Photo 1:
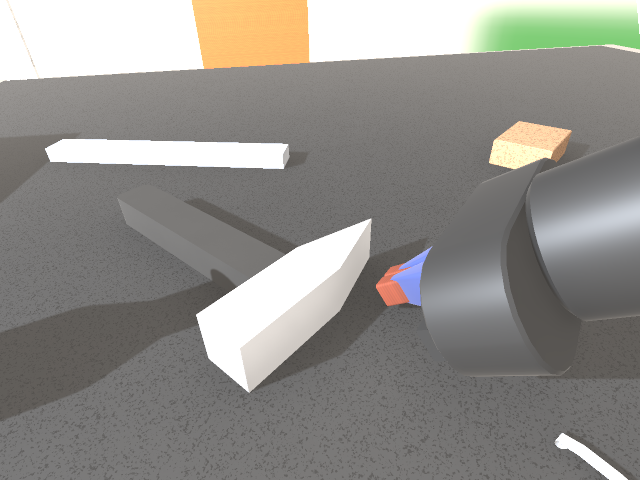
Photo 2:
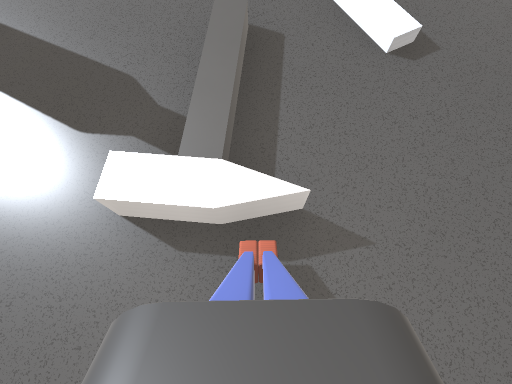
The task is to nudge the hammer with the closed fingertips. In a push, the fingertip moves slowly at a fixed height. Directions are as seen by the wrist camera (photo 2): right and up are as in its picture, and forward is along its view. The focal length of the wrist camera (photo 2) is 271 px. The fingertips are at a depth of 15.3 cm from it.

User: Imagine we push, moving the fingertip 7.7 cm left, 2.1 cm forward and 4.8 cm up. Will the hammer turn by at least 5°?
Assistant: Yes.
